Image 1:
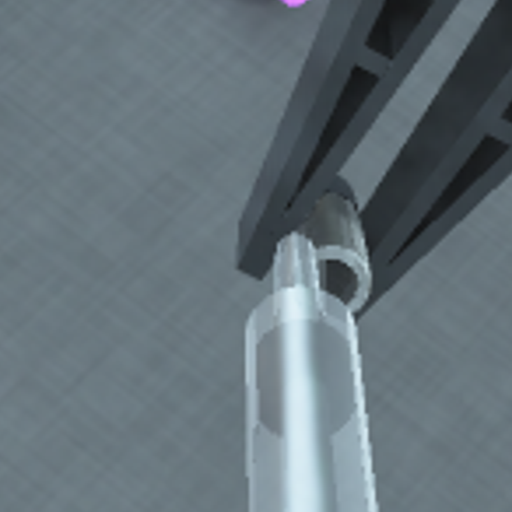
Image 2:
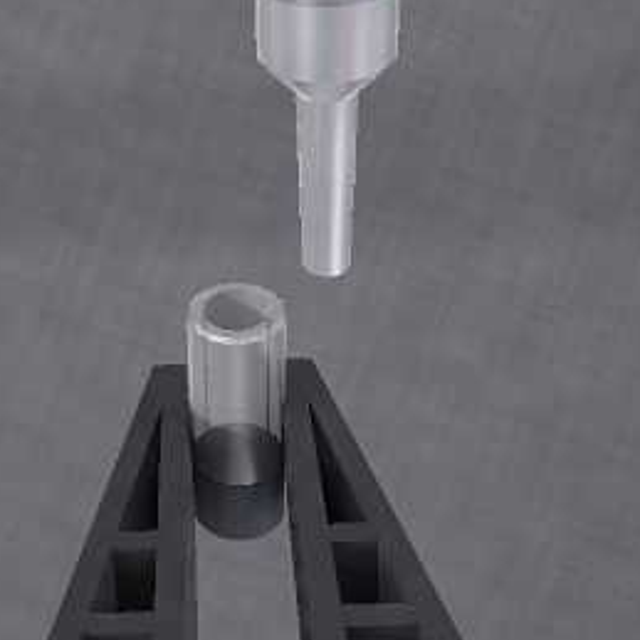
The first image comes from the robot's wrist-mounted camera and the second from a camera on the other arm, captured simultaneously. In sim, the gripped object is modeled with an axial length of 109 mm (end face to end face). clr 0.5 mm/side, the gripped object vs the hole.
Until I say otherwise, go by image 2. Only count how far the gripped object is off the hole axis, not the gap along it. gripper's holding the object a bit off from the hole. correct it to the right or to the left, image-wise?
to the left
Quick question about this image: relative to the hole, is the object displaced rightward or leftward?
It's displaced rightward.
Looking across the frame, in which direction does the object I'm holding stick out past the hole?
To the right.
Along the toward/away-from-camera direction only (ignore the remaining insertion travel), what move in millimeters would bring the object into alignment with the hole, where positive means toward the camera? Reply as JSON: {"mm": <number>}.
{"mm": -3.5}
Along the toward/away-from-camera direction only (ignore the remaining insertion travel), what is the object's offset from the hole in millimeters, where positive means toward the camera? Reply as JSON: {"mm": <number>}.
{"mm": 3.5}
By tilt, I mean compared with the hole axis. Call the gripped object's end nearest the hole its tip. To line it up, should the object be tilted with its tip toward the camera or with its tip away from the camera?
Tilt it 3° with its tip away from the camera.
